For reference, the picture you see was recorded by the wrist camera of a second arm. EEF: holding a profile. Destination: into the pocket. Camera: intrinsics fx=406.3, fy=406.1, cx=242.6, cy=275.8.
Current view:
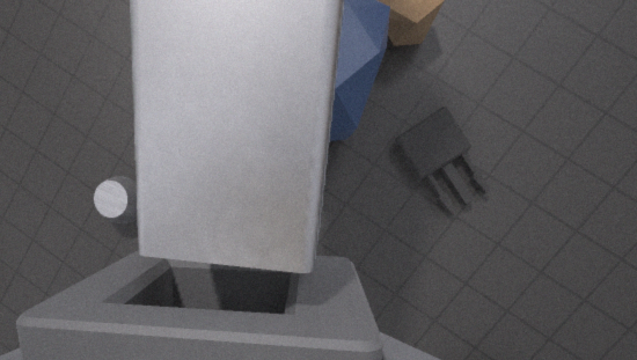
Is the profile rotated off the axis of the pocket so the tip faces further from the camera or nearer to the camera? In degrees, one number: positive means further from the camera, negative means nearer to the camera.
+2

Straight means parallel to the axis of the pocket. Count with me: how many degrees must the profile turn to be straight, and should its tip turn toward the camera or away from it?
2 degrees, toward the camera.

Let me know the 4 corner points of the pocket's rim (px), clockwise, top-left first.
[115, 299], [170, 259], [292, 264], [283, 310]

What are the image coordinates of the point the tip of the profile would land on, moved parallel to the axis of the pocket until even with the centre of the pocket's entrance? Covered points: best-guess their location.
[239, 287]

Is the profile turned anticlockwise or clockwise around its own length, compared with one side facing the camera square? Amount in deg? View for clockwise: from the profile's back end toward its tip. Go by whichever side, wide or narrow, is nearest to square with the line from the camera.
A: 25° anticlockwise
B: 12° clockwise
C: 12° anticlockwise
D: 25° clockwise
B

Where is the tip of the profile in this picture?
[239, 243]

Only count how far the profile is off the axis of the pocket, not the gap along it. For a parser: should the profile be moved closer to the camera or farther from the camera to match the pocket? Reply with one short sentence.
It should be moved farther from the camera.

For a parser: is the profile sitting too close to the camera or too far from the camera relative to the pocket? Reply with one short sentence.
It is too close to the camera.

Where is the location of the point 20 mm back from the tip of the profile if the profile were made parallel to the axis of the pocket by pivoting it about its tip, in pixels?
[239, 136]

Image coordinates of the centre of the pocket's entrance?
[216, 279]

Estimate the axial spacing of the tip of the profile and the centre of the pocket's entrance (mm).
9.1 mm

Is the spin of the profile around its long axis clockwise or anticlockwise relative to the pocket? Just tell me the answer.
clockwise

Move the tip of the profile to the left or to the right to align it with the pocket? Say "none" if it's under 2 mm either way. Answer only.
left

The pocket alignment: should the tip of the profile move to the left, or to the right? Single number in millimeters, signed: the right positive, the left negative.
-4.8

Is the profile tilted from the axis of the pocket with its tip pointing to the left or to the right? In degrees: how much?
left, 2°

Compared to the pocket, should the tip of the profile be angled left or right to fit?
Right.

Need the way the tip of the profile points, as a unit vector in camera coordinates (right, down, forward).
[-0.05, 0.95, 0.32]
